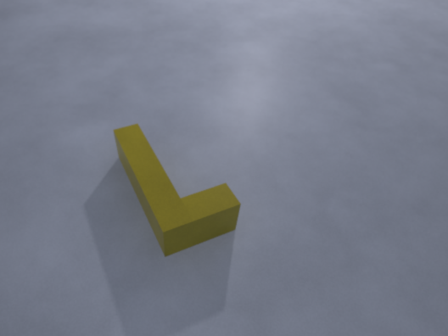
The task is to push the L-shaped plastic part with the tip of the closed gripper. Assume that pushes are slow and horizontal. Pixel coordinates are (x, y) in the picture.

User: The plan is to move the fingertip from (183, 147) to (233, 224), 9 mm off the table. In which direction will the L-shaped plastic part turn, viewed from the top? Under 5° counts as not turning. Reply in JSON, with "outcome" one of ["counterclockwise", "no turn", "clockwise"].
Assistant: {"outcome": "clockwise"}
